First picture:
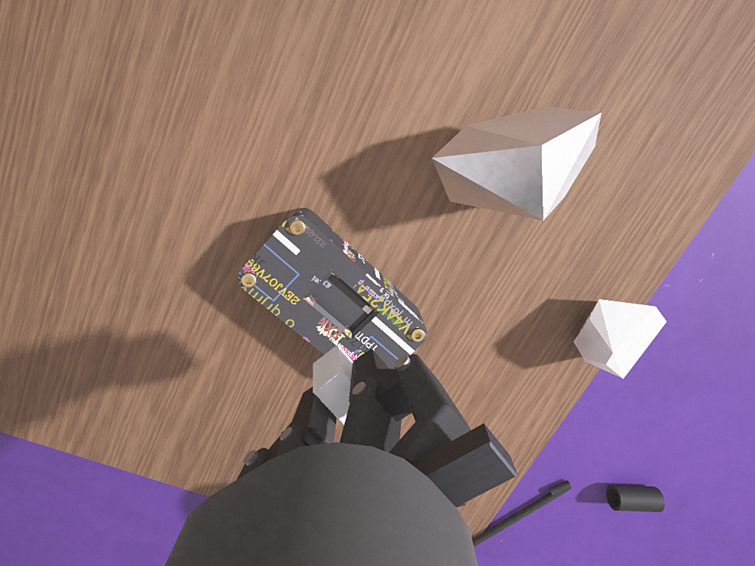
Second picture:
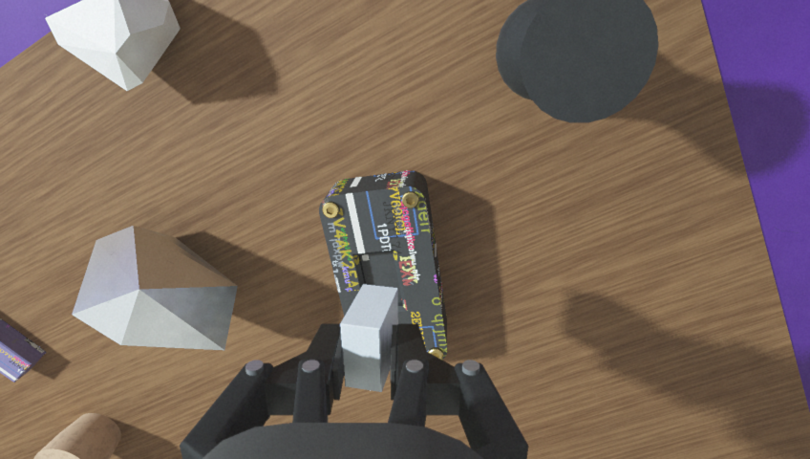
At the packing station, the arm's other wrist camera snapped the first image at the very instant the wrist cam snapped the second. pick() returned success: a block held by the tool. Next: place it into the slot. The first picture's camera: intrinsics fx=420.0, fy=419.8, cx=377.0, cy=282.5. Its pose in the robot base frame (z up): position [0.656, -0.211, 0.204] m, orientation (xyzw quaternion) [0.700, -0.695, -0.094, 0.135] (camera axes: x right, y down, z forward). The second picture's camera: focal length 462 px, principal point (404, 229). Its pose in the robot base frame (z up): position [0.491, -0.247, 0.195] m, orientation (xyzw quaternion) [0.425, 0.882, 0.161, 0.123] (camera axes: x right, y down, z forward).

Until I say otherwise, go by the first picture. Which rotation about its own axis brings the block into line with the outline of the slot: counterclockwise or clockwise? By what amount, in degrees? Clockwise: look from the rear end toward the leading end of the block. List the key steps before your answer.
Across its leading end, its midline runs from (332, 384) to (357, 365)
Matched to the slot, that would run from (334, 386) to (355, 364)
So it's rolled about 9° clockwise
Final answer: counterclockwise, 9°
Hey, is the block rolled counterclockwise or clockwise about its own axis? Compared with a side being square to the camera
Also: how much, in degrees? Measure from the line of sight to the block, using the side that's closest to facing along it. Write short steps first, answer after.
Across its leading end, its midline runs from (332, 384) to (357, 365)
Square to the camera, that would run from (329, 378) to (360, 372)
So it's rolled about 29° counterclockwise
Final answer: counterclockwise, 29°
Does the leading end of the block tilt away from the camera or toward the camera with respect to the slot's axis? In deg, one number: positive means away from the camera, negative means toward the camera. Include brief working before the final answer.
If it were straight, the block would be seen about 31° from end-on
It's seen about 26° from end-on
Its rear end leans 31 - 26 = 5° toward the camera, so its leading end points away from the camera
Final answer: 5
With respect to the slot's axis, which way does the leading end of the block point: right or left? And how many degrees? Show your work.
Leading end at (344, 375)
20 mm back along its center line: (349, 401)
If it were straight, that would be at (343, 407)
The difference has a component of 5.3 px right
At about 3.01 px/mm, that's 5.3 / 3.01 = 1.8 mm
Its rear end leans asin(1.8 / 20) = 5° that way, so its leading end points left
Final answer: left, 5°
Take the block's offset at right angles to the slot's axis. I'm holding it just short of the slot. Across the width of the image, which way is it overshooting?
To the right.
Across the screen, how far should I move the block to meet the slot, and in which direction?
2.7 mm to the left
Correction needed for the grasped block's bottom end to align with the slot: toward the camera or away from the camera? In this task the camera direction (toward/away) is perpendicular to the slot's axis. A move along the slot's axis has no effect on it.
toward
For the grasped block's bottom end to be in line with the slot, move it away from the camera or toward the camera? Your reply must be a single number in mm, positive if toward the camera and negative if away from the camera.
12.0
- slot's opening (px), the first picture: (341, 305)
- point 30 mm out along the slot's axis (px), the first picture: (339, 334)
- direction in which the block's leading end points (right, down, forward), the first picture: [-0.15, -0.23, 0.96]
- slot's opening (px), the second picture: (380, 283)
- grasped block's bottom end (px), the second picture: (381, 315)
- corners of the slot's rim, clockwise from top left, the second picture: (357, 257), (392, 253), (402, 308), (369, 311)
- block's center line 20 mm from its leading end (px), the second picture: (364, 352)
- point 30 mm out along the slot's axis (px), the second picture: (370, 323)
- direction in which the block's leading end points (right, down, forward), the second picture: [0.21, -0.40, 0.89]
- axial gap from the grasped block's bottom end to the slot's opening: 40.7 mm
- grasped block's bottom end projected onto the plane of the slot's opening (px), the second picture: (393, 261)
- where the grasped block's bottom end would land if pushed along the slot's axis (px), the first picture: (346, 329)
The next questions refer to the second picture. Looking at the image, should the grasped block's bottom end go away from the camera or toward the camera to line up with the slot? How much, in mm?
away, 11.9 mm
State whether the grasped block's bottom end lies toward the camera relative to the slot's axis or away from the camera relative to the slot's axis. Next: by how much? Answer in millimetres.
toward, 11.9 mm
